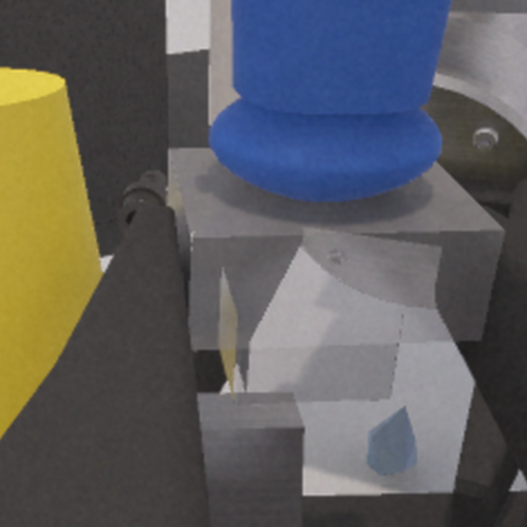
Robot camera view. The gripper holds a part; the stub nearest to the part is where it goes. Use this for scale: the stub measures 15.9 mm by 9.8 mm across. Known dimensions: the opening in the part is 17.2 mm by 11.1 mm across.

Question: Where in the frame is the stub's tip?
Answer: (246, 409)
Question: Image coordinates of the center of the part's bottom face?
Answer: (300, 368)
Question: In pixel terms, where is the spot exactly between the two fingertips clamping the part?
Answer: (307, 255)
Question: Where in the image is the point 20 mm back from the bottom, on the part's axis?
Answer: (313, 242)
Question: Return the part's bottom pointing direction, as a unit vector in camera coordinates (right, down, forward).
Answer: [0.00, 0.91, 0.42]
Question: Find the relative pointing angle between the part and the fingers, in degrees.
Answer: 90
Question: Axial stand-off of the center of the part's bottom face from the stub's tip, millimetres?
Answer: 11.2 mm
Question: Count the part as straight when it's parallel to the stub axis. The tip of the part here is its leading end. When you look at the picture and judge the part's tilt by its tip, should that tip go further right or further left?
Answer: The tip should go further right.
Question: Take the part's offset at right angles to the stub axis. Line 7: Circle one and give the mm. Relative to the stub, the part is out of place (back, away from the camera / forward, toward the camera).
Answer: Forward, toward the camera, 6.5 mm
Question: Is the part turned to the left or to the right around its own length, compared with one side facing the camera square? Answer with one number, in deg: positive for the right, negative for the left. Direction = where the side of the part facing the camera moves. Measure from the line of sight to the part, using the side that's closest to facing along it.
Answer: 17
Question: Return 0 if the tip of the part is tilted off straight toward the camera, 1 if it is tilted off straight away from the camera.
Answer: 1
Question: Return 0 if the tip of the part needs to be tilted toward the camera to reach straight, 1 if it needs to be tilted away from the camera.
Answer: 0
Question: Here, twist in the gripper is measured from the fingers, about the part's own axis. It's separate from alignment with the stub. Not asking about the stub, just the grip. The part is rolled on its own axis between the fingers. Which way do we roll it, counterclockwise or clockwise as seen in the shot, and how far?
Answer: Clockwise, 3°
